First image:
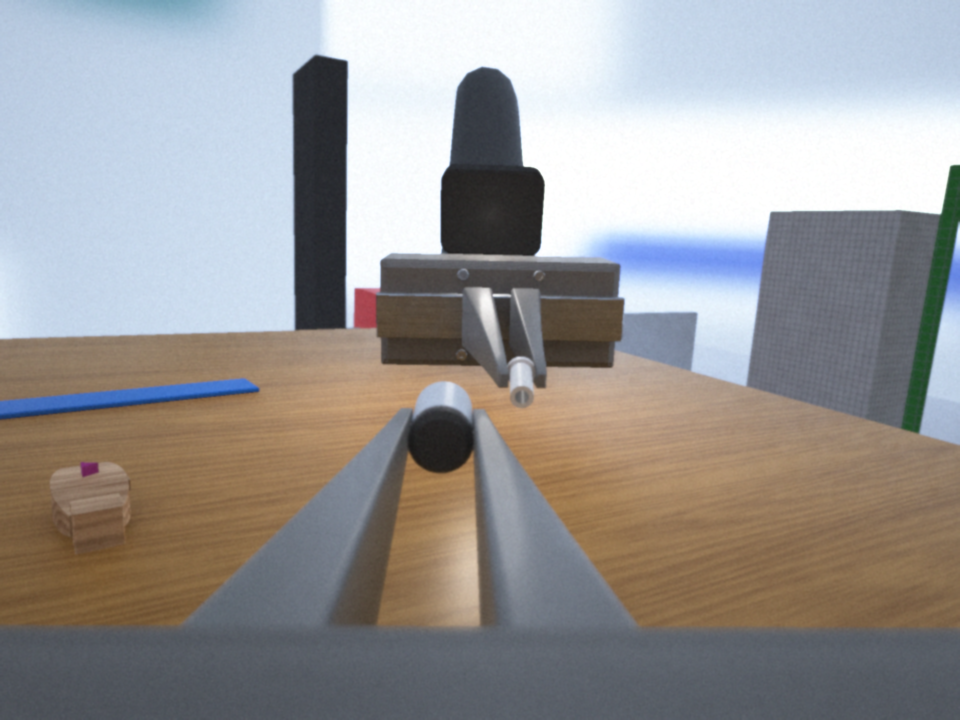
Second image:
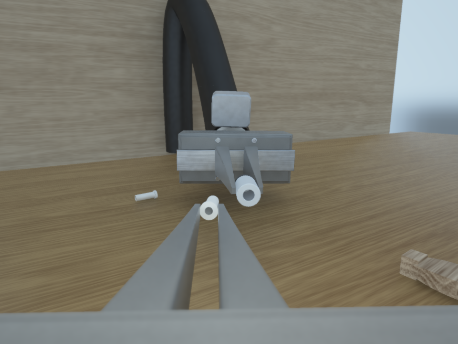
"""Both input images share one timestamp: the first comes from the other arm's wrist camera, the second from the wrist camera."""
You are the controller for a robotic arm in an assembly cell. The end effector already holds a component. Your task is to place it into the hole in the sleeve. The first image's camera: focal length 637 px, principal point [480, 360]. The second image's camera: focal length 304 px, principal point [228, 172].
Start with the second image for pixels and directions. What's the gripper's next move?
Swing the component's tail end 3° right and 7° to the far side, pivoting on its tip. Move the component 19.9 mm right and 3.5 mm to the far side. Then slide it straight in.

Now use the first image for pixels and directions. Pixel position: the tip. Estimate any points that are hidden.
[521, 397]

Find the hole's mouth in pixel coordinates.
[443, 408]

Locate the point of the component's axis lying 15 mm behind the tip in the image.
[521, 378]

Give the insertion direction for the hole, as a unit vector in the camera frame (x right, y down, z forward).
[0.03, 0.21, -0.98]

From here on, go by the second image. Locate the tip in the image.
[212, 201]

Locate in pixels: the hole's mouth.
[248, 195]

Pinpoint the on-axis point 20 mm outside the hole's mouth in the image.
[252, 206]

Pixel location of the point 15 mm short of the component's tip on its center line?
[210, 207]

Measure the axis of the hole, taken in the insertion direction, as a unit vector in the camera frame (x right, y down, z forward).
[-0.04, -0.21, 0.98]

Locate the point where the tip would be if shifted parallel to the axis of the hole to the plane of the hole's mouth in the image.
[213, 195]

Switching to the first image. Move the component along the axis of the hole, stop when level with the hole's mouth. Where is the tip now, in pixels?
[526, 409]
